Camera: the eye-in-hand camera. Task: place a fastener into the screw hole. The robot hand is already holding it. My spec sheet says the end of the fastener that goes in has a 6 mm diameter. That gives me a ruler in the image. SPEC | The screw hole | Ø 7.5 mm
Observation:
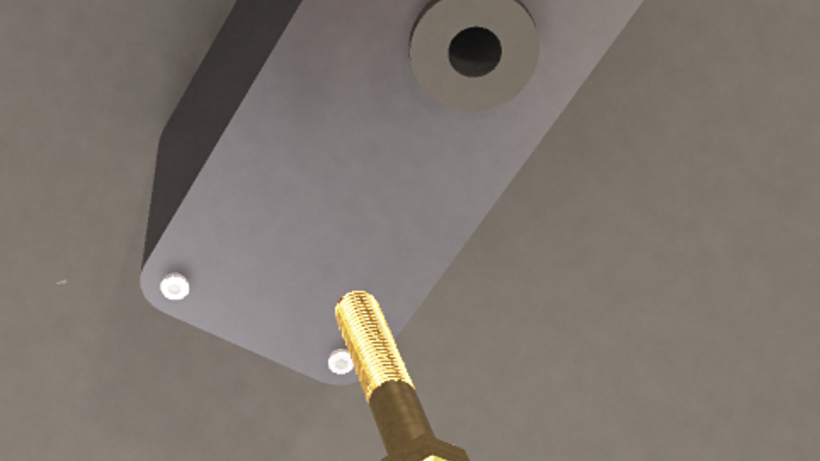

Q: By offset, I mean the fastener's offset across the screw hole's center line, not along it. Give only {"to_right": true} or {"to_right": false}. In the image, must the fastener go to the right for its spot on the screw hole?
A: {"to_right": true}
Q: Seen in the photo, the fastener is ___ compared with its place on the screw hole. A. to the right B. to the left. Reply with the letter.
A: B
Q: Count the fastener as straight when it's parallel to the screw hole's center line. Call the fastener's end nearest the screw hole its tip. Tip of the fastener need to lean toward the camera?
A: Yes
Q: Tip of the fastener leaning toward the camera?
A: No
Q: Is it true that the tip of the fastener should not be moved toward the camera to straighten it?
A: No
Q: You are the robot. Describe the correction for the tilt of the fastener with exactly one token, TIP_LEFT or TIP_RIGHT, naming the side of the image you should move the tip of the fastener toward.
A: TIP_RIGHT
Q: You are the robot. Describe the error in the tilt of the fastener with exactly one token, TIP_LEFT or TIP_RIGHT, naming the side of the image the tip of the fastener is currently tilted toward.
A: TIP_LEFT
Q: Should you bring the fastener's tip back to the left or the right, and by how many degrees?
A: The right, 9°
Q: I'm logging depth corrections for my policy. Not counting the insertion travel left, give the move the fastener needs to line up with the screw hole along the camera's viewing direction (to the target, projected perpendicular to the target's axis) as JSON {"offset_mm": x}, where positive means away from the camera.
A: {"offset_mm": -21}
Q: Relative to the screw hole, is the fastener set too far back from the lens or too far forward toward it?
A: Too far back from the lens, 21 mm.
